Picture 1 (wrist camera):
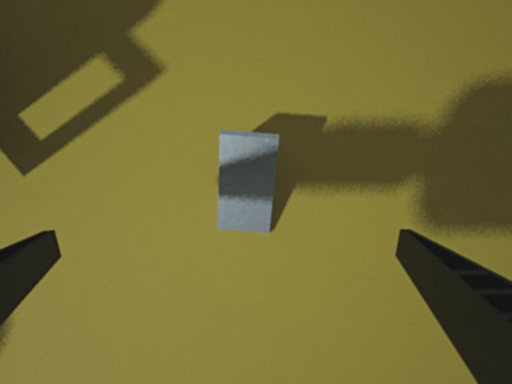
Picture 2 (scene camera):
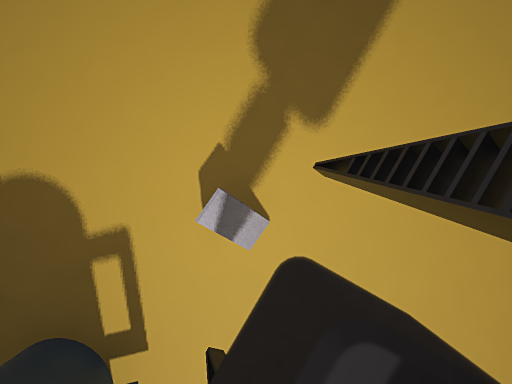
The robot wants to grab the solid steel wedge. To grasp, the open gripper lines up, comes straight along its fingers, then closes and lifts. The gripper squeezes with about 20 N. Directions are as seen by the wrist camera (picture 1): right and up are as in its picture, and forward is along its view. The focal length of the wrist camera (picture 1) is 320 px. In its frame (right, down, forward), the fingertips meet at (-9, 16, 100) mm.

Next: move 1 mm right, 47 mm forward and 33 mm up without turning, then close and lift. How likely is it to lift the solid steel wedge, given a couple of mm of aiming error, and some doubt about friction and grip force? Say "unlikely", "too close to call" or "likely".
likely
